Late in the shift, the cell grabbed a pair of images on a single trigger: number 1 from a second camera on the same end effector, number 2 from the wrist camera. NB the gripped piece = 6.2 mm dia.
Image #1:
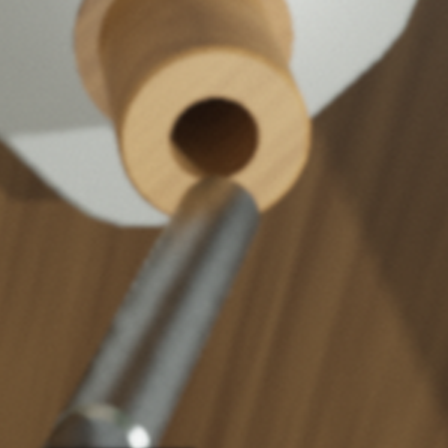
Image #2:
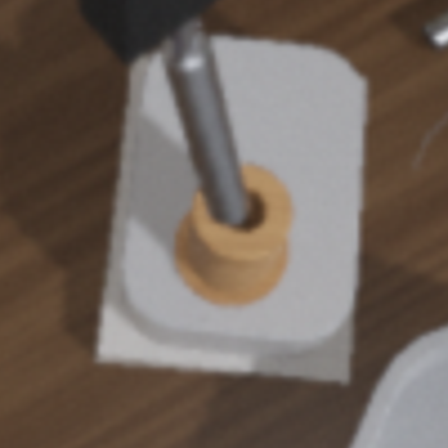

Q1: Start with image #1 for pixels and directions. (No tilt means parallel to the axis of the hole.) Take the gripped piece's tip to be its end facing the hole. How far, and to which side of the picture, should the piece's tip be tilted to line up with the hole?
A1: 17° to the left
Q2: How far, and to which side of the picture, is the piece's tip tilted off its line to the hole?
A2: 17° to the right
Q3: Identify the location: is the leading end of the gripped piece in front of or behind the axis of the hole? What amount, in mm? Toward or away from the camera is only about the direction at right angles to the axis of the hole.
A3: 3 mm behind
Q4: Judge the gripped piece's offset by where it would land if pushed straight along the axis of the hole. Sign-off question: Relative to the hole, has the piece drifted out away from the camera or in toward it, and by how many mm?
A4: Out away from the camera, 3 mm
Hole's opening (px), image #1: (214,138)
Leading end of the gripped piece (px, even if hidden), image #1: (220,211)
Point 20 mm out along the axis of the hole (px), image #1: (248,247)
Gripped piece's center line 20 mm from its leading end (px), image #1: (162,326)
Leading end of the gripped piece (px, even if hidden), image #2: (228,209)
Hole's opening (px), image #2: (242,209)
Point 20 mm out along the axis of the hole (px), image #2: (255,166)
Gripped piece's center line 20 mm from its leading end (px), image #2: (207,130)
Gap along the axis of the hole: 7 mm
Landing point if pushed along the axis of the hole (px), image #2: (225,222)
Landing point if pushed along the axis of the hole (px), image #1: (210,177)
